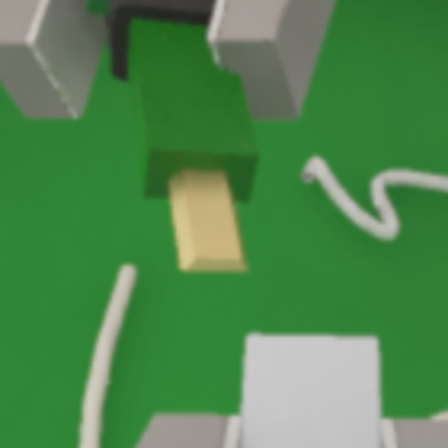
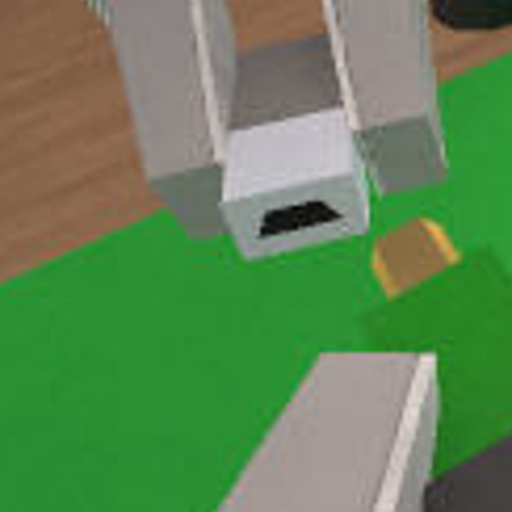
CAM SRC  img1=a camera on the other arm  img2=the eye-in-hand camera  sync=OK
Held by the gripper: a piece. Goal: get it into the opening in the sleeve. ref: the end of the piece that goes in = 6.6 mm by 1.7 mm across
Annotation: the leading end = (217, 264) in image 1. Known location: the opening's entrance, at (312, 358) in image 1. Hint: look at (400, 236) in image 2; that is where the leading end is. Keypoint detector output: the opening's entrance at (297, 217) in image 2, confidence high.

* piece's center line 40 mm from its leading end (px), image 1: (173, 21)
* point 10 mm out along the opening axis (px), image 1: (313, 278)
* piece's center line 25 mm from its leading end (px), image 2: (492, 401)
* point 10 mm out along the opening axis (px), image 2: (296, 277)
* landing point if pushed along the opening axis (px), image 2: (393, 178)
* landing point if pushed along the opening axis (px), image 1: (209, 345)
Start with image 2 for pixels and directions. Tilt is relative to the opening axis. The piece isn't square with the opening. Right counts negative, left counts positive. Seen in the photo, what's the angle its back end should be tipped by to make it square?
11°
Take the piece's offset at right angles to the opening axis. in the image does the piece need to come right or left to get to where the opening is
left
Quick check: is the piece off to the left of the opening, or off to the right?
It's off to the right.
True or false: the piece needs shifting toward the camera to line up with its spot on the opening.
False
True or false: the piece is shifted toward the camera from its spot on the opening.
True
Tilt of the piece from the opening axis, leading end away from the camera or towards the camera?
away
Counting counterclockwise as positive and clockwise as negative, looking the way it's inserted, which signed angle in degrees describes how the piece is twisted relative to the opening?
12°
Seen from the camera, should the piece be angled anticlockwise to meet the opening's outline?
No
